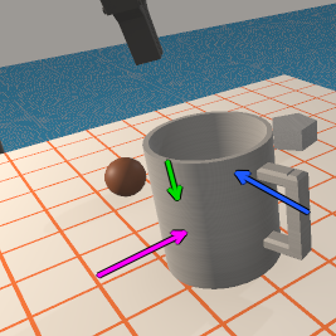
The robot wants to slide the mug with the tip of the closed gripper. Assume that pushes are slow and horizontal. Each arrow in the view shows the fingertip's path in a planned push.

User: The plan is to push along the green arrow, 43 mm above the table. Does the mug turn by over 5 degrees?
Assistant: Yes.
